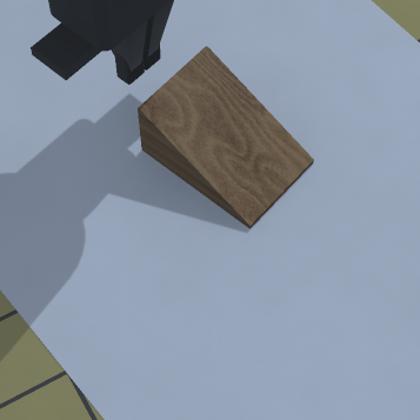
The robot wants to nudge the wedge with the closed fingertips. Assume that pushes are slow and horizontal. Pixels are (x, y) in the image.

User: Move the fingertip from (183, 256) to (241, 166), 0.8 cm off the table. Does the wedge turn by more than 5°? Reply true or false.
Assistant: true
